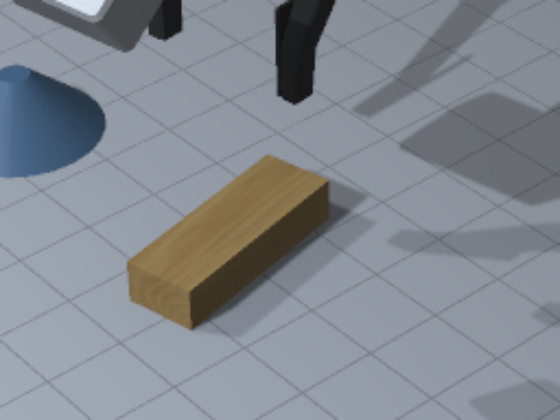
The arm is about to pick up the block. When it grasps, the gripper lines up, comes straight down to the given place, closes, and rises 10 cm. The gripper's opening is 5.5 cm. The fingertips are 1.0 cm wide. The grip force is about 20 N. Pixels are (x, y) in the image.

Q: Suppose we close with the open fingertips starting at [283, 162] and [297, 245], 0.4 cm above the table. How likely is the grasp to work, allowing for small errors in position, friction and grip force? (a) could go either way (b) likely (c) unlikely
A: c
